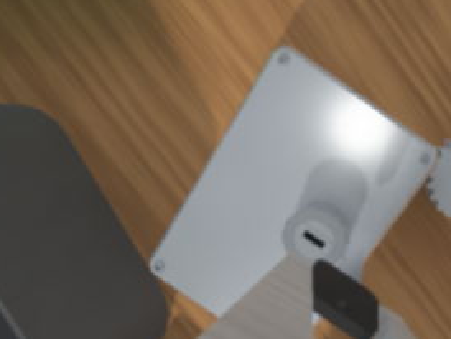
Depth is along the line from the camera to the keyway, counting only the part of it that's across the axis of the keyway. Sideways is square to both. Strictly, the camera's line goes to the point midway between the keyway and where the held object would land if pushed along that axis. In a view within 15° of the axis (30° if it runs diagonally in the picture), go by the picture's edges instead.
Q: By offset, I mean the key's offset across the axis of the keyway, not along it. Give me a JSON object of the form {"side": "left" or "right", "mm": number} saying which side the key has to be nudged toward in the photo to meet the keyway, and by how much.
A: {"side": "left", "mm": 14}
